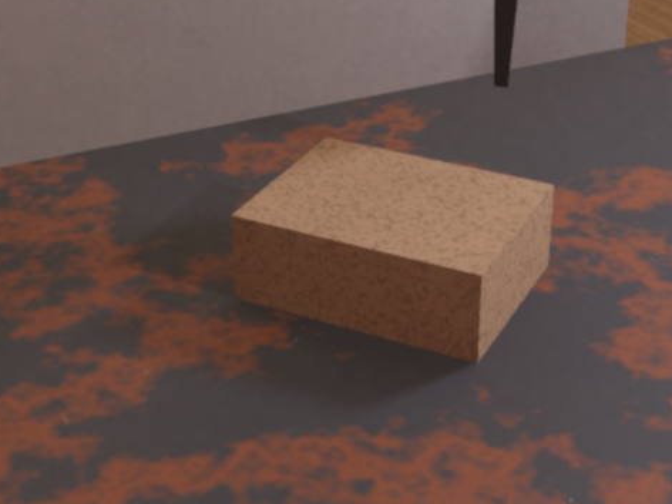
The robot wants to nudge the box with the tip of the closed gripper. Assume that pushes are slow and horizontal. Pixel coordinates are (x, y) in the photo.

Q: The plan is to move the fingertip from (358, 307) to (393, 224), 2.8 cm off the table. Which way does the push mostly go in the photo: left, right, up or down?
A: up

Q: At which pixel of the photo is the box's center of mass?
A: (396, 241)

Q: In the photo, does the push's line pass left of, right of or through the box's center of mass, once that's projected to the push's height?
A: Through it

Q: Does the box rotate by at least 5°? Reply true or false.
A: false
